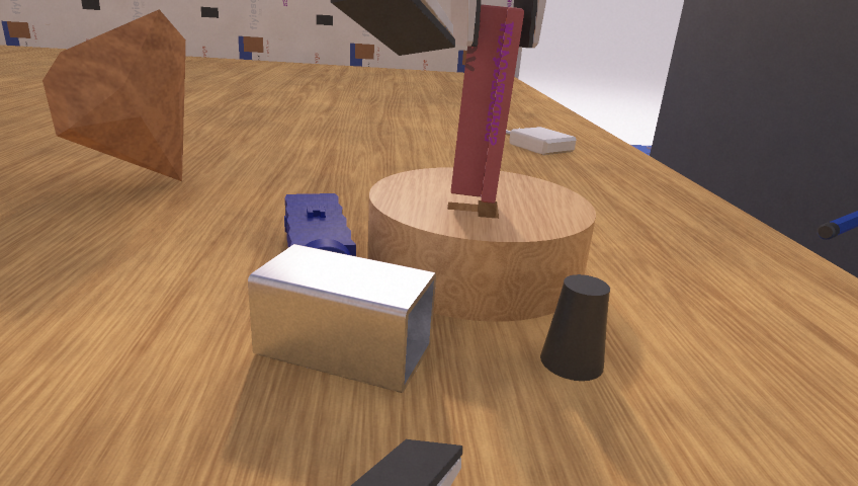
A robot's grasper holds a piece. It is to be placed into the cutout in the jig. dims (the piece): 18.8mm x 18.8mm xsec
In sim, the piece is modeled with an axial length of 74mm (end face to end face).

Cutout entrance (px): (472,207)
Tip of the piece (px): (472,194)
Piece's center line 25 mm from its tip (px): (480,136)
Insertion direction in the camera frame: [-0.06, 0.92, 0.39]
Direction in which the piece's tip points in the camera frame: [-0.09, 0.91, 0.41]
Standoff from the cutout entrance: 5.3 mm
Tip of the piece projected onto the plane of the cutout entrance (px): (471,205)
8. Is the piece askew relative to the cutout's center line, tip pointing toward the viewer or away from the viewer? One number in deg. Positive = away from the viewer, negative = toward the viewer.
+1.1
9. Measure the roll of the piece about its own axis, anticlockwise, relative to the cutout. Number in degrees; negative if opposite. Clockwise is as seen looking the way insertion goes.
-1.1
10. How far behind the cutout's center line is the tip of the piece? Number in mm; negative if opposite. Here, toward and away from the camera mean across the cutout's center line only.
+2.3
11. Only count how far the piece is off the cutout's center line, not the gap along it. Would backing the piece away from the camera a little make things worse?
Yes
